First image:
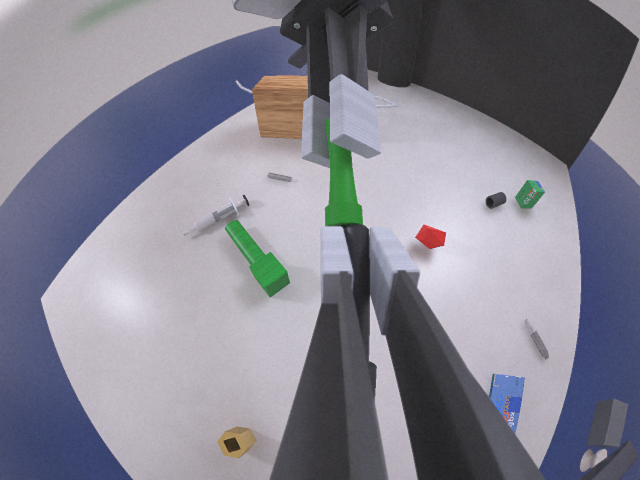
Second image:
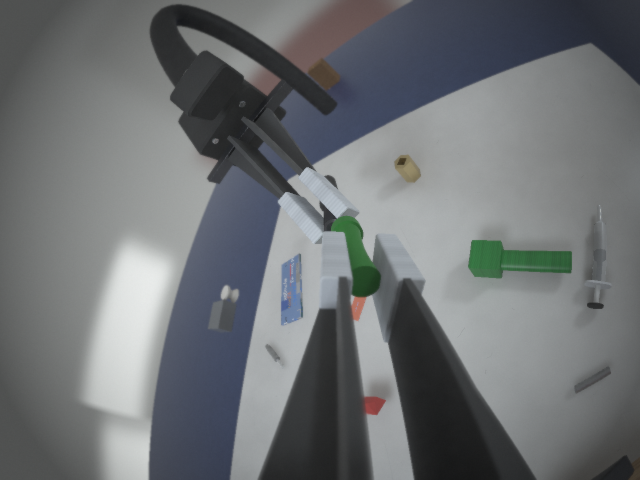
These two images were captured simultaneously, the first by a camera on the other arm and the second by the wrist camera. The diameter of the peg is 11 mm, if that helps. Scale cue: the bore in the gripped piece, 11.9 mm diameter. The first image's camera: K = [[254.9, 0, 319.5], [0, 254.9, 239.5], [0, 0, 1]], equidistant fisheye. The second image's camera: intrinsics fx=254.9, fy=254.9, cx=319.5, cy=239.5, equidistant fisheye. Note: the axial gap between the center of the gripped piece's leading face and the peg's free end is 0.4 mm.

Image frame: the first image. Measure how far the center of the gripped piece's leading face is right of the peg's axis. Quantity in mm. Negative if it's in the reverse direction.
-5

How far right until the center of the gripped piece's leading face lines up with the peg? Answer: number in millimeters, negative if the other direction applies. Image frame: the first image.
5

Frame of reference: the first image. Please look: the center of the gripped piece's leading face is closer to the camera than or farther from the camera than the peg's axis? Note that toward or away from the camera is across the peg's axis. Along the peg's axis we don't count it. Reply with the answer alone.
Farther

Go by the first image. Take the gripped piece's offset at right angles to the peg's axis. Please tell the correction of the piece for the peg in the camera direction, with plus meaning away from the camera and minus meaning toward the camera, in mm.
-5 mm
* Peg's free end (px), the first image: (355, 226)
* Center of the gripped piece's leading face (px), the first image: (344, 227)
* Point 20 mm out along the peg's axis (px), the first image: (354, 181)
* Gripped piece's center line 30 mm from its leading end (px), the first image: (341, 165)
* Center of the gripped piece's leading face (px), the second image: (345, 229)
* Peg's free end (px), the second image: (333, 229)
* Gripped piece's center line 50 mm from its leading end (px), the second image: (361, 275)
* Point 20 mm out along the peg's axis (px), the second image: (335, 243)
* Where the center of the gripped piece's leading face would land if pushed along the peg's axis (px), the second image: (345, 229)
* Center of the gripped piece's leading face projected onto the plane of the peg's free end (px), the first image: (344, 228)
